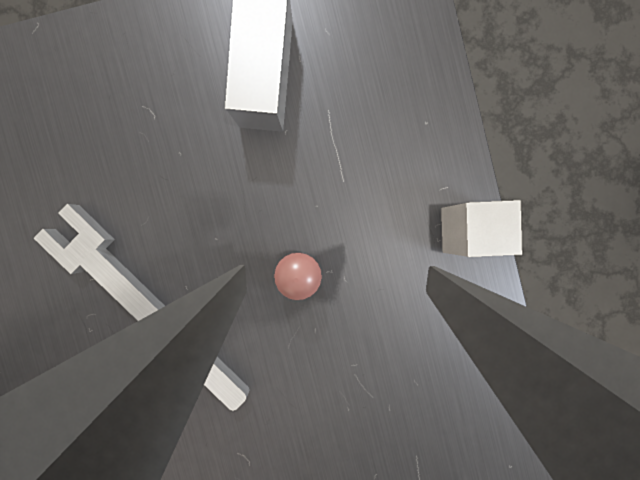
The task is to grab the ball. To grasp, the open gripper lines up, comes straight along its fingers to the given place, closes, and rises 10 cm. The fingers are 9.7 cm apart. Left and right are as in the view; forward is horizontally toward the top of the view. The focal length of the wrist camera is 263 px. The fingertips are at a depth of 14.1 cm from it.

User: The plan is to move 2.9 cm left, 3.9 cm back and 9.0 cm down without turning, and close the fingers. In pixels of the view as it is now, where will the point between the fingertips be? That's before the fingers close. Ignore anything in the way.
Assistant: (296, 304)

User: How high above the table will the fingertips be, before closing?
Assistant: 1.7 cm

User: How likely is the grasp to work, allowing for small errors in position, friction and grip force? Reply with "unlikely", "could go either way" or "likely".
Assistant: unlikely

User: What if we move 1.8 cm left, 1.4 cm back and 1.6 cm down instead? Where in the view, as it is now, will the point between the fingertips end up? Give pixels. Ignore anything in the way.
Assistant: (304, 296)

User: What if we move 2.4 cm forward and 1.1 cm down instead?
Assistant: (335, 233)

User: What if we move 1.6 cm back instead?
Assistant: (336, 307)

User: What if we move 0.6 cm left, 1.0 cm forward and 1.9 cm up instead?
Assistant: (327, 263)
